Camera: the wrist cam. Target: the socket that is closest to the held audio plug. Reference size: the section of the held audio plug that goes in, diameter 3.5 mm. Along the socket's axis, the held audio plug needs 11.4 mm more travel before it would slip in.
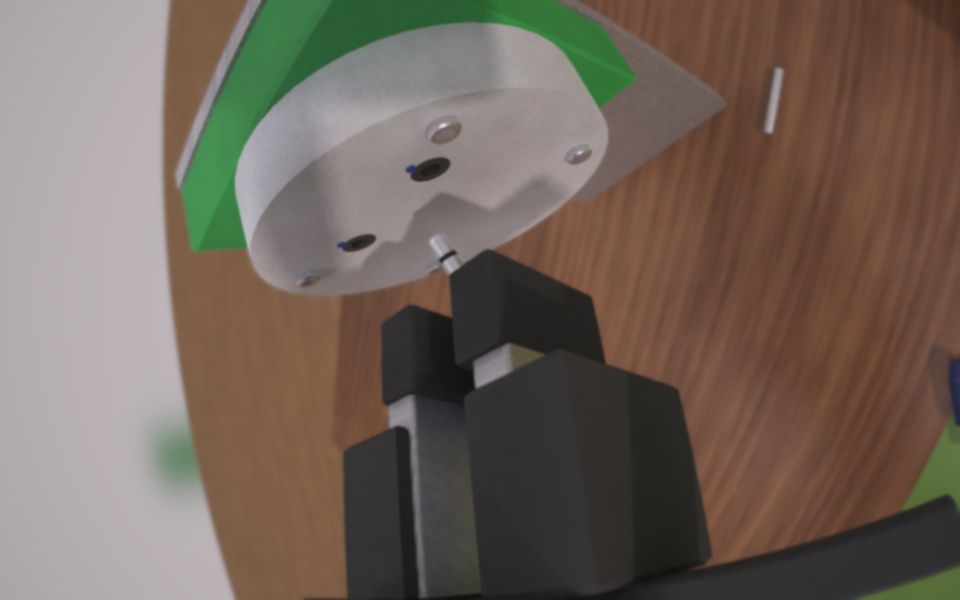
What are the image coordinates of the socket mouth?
(430, 169)
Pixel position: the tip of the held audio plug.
(435, 236)
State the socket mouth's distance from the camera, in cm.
10.0 cm
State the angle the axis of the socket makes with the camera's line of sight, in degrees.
62
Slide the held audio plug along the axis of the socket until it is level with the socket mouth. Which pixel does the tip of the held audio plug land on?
(415, 185)
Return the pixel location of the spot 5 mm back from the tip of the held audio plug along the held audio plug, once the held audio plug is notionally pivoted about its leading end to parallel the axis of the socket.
(444, 260)
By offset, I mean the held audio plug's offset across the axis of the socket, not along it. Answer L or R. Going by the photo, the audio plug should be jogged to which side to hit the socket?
R
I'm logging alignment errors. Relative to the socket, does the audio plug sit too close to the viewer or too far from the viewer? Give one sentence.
It sits too far from the viewer.
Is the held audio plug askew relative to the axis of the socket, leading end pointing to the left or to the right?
left
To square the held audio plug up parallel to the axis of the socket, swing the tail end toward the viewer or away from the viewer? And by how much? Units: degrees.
7° toward
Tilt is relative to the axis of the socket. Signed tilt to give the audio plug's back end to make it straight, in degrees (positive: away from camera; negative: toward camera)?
-7°
